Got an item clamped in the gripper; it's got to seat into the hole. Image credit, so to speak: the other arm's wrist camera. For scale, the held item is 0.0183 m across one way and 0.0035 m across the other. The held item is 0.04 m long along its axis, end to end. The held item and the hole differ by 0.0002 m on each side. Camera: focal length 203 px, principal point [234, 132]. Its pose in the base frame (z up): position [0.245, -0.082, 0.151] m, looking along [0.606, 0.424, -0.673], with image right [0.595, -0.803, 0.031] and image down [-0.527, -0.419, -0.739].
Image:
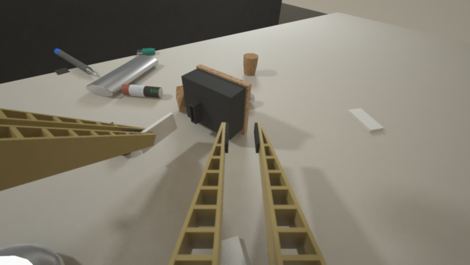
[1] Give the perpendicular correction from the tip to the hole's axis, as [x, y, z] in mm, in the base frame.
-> [0.0, -6.1, -0.7]

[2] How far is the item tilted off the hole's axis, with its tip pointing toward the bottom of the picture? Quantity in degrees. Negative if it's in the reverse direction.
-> -3

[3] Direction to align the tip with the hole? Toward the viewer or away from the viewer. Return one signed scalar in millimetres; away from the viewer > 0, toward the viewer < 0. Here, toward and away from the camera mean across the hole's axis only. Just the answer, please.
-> -4
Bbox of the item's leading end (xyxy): [170, 112, 177, 128]

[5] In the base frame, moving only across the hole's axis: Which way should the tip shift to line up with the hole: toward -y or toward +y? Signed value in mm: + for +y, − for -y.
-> -6

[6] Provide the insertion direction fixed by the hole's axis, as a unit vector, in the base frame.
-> [1.00, 0.00, 0.00]
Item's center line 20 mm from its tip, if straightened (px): [156, 131]
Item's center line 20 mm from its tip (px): [157, 132]

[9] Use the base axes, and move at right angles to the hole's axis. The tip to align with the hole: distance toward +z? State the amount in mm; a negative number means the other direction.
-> -1
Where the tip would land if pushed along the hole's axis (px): [187, 111]

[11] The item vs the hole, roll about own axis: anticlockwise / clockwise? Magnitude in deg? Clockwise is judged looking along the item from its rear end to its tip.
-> Anticlockwise, 3°
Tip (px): [174, 120]
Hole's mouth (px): [192, 114]
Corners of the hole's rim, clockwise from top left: [189, 106], [192, 107], [194, 122], [191, 121]
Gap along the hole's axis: 18 mm
